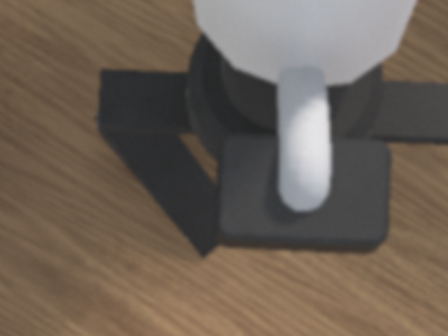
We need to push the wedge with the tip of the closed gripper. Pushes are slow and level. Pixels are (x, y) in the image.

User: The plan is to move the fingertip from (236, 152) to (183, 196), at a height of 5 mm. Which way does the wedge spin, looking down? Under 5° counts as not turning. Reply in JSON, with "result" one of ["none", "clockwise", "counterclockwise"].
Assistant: {"result": "clockwise"}

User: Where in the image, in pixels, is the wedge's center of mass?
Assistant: (156, 156)

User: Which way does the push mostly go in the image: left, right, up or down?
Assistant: left
